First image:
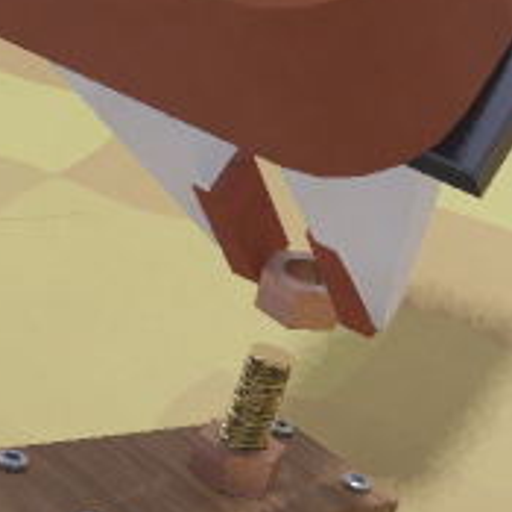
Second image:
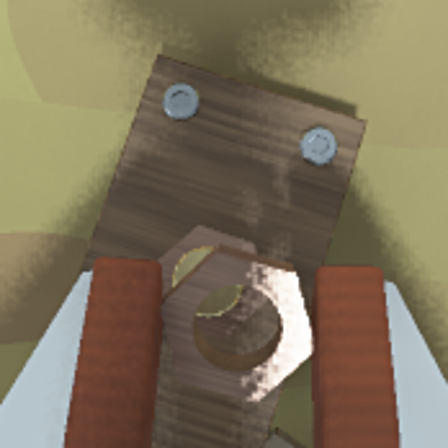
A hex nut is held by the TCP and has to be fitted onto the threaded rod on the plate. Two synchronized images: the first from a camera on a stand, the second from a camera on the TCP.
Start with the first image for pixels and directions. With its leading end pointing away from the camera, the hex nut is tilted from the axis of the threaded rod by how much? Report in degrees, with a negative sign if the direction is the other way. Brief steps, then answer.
If it were straight, the hex nut would be seen about 71° from end-on
It's seen about 63° from end-on
Its back end leans 71 - 63 = 8° nearer to the camera, so its leading end points further from the camera
Answer: 8

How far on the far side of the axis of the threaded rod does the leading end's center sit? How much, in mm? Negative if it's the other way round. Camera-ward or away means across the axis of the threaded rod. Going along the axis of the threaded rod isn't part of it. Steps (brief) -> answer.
Leading end at (299, 310), threaded rod at (272, 353)
Gap along the axis ≈ 9.5 mm
Pushed straight on, it lands at (280, 365)
Its miss has a component of 9.6 px nearer to the camera
Scale that way ≈ 2.26 px/mm
Offset = 9.6 / 2.26 = 4.2 mm
Answer: -4.2
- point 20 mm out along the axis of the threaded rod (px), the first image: (312, 237)
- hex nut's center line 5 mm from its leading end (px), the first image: (306, 281)
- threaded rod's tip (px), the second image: (207, 281)
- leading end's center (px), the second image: (237, 314)
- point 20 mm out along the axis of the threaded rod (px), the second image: (201, 281)
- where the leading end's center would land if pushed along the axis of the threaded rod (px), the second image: (237, 311)
